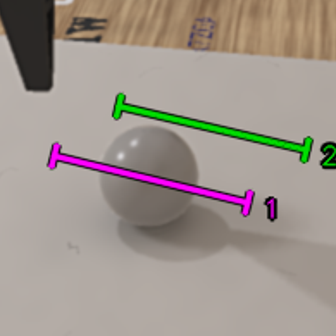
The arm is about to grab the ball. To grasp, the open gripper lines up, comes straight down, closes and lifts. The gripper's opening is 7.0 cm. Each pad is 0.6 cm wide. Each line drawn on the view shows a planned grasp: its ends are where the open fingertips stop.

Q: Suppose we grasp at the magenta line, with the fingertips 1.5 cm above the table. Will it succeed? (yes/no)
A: yes
